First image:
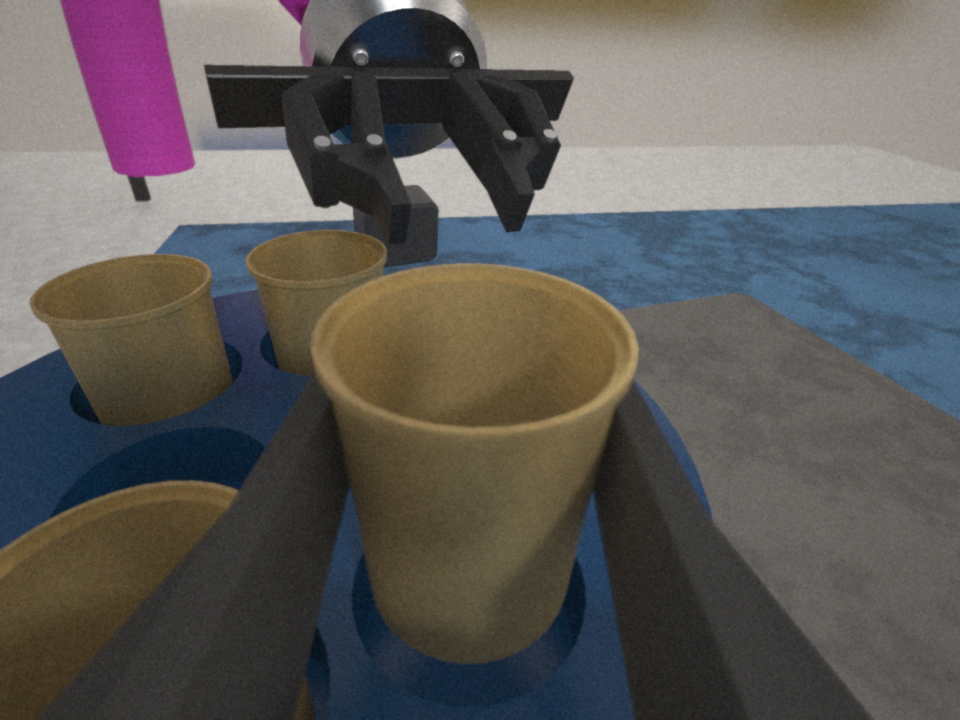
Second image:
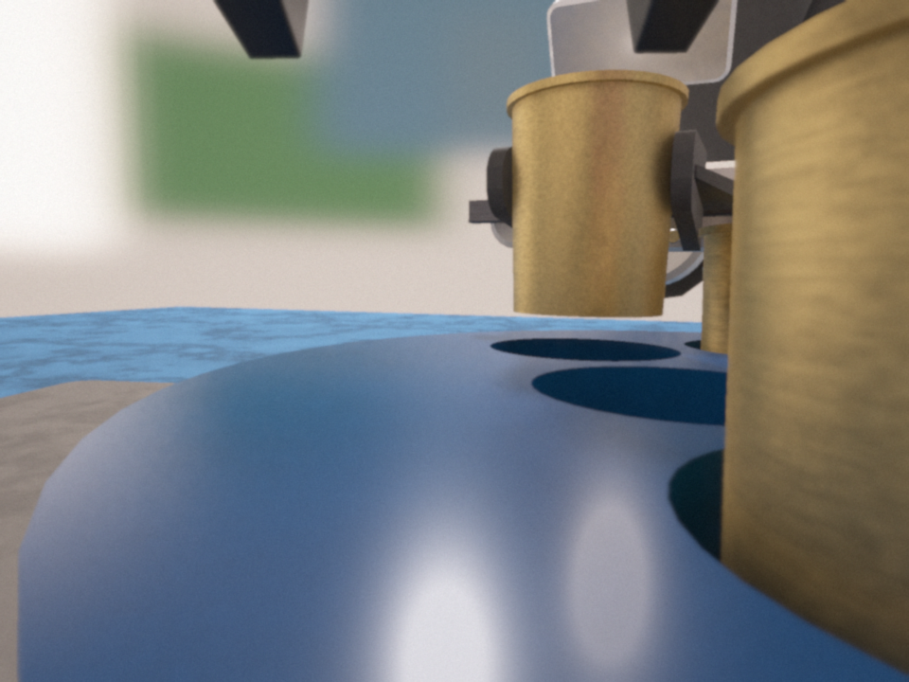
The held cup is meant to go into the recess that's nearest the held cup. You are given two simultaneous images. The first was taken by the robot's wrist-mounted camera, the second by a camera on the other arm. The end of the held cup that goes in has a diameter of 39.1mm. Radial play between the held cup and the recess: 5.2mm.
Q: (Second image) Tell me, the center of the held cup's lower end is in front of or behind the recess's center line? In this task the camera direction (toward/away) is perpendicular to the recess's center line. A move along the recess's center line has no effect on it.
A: Behind

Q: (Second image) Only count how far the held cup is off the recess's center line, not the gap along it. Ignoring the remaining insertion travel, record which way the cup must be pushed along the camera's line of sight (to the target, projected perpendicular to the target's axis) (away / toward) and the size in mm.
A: Toward, 2.3 mm

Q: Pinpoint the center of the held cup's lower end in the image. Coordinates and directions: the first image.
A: [469, 562]

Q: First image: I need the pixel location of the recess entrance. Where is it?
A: [469, 579]

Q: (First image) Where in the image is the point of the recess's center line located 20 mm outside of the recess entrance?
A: [471, 517]

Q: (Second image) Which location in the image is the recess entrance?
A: [582, 347]

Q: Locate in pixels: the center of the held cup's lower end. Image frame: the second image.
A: [585, 312]

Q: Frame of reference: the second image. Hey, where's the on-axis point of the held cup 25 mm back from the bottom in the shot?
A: [589, 218]

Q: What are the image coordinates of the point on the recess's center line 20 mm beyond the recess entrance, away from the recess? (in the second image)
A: [585, 272]

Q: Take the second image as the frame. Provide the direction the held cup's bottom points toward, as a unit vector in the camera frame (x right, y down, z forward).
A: [-0.01, 0.99, 0.11]

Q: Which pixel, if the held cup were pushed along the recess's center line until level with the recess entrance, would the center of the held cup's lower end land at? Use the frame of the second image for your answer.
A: [584, 346]

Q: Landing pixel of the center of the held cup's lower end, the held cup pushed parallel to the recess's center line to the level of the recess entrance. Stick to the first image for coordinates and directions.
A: [468, 590]

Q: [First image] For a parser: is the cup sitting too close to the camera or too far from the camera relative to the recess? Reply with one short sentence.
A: It is too close to the camera.

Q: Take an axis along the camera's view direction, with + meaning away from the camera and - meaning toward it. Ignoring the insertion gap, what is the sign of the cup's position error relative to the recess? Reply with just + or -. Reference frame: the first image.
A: -
